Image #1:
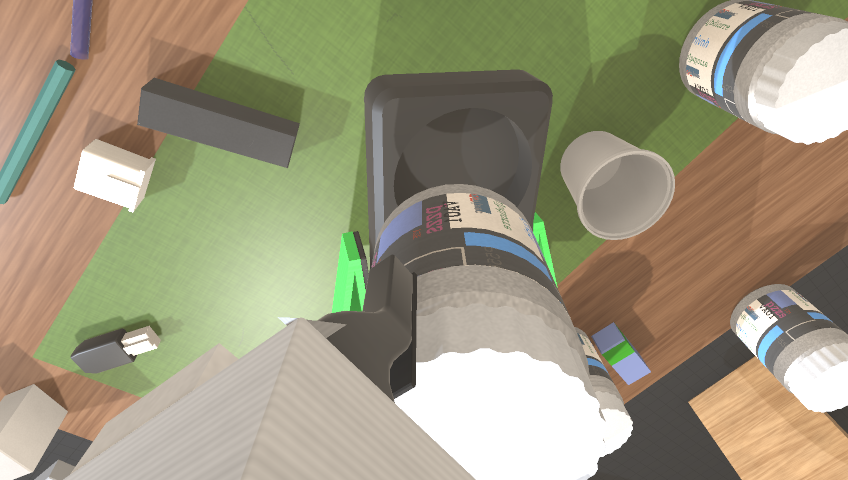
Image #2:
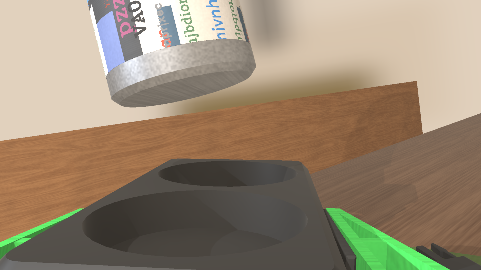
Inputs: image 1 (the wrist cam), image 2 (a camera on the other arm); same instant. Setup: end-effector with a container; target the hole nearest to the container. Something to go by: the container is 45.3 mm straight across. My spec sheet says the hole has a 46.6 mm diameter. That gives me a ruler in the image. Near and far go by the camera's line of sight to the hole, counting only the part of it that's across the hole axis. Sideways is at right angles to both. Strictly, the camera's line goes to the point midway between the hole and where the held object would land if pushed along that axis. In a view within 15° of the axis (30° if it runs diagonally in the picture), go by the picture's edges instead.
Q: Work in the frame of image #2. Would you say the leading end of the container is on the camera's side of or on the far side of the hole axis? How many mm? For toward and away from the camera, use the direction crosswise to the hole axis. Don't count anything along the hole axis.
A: camera's side, 8 mm

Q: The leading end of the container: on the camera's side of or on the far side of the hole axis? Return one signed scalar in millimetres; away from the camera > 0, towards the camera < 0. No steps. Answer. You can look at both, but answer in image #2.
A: -8

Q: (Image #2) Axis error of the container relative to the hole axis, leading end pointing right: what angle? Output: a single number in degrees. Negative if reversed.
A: +14

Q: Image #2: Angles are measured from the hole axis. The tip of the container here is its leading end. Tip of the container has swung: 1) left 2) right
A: 2

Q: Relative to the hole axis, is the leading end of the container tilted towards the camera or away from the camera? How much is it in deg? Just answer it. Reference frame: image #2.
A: towards, 8°
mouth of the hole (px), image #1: (464, 179)
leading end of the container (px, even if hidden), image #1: (454, 256)
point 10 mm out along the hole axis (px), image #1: (475, 193)
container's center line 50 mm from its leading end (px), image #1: (469, 378)
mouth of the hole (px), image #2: (228, 171)
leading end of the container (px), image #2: (186, 90)
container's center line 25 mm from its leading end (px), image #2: (167, 13)
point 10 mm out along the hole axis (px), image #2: (228, 142)
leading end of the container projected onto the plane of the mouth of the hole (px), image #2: (187, 176)
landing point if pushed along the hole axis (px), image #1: (429, 211)
